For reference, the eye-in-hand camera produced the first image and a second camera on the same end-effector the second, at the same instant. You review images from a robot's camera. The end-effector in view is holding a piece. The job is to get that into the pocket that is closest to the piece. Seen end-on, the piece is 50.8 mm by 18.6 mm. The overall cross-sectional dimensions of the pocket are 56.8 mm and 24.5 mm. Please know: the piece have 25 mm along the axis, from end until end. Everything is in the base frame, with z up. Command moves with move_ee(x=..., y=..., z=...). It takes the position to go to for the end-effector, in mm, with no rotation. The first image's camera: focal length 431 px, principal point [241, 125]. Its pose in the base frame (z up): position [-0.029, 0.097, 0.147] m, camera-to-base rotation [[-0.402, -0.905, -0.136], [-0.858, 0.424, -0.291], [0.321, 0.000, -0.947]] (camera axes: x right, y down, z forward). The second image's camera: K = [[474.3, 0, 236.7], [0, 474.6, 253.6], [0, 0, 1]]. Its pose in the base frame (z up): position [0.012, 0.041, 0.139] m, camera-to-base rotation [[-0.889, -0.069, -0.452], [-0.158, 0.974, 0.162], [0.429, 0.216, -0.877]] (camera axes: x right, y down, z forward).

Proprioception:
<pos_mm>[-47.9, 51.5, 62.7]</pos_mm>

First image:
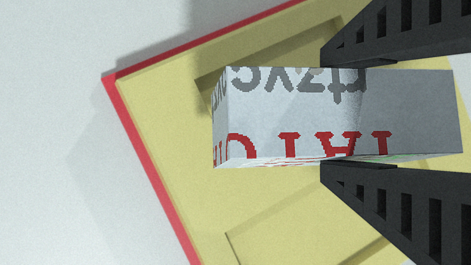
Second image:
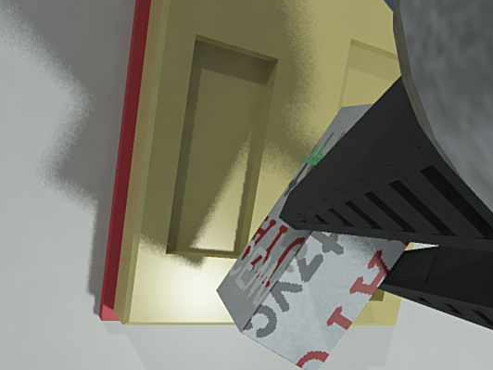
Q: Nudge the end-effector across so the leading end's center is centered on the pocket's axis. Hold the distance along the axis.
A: move_ee(x=-35.9, y=38.8, z=62.7)
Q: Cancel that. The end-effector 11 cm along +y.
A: move_ee(x=-47.9, y=161.5, z=62.7)
